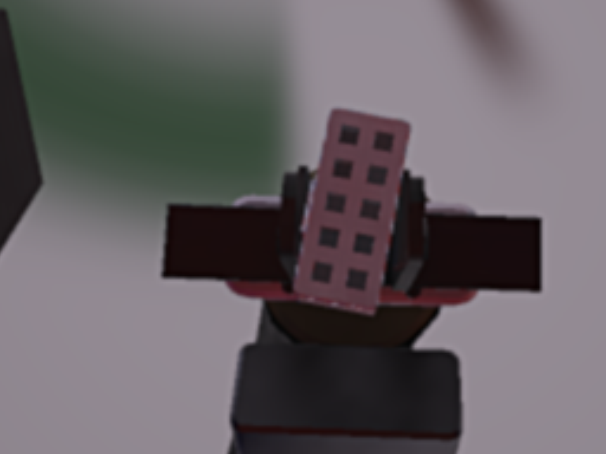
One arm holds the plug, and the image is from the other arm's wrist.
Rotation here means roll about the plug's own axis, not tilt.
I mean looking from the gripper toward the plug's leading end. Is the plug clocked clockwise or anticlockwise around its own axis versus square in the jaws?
Anticlockwise
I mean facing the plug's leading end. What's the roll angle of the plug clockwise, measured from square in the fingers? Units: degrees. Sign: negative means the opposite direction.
+9
